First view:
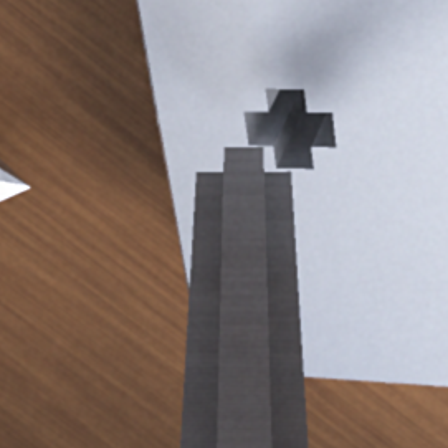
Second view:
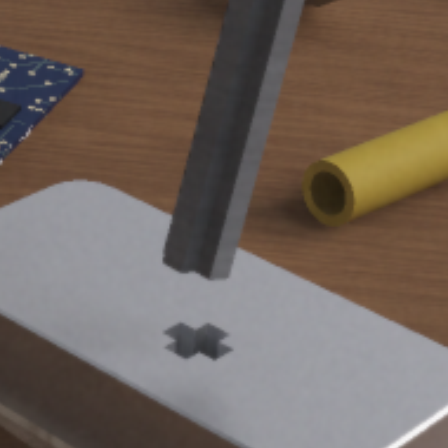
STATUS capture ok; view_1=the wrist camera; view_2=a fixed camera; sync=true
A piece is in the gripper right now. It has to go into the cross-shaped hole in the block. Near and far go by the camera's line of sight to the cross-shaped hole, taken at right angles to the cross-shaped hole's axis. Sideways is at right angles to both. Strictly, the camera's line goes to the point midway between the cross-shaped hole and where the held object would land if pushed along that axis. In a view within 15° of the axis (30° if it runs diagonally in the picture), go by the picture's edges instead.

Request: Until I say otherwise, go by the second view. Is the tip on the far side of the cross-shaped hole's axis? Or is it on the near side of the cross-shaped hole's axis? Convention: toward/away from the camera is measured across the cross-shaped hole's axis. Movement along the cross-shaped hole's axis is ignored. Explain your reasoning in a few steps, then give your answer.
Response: The second view: tip at x=195, y=267, cross-shaped hole at x=197, y=340
The first view: tip at x=243, y=186, cross-shaped hole at x=289, y=129
Let g be the gap along the axis, d the offset away from the second view's camera, and s the offset to the right in the second view
s ≈ -1.4 mm
In the second view it looks 10.1 mm out along the axis: 0.85 g + 0.53 d = 10.1
In the first view it looks 7.2 mm out along the axis: 0.55 g - 0.76 d + 0.35 s = 7.2
Solving: g = 12.5 mm, d = -1.0 mm
Answer: Near side
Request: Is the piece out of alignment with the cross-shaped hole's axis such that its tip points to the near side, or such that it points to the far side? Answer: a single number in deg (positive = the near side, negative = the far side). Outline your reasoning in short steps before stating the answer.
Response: If it were straight, the piece would be seen about 60° from end-on
It's seen about 73° from end-on
Its rear end leans 73 - 60 = 13° to the far side, so its tip points to the near side
Answer: +13
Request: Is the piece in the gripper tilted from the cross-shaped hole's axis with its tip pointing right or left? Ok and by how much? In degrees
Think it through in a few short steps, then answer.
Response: Tip at x=195, y=267
30 mm back along its center line: x=249, y=61
If it were straight, that would be at x=214, y=70
The difference has a component of 34.8 px right
At about 7.53 px/mm, that's 34.8 / 7.53 = 4.6 mm
Its rear end leans asin(4.6 / 30) = 9° that way, so its tip points left
Answer: Left, 9°
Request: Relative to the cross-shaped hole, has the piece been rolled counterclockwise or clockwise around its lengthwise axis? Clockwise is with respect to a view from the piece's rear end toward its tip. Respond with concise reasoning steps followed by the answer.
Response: Across its tip, its midline runs from x=171, y=254 to x=218, y=280
Matched to the cross-shaped hole, that would run from x=169, y=255 to x=221, y=280
So it's rolled about 7° clockwise
Answer: Clockwise
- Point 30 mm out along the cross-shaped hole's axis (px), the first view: x=211, y=293
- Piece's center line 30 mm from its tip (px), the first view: x=244, y=372
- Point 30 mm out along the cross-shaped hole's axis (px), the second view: x=216, y=152
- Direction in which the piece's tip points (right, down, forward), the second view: [-0.23, 0.93, 0.27]
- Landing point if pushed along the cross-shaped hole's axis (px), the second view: x=187, y=344
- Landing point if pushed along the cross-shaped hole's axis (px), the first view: x=274, y=125
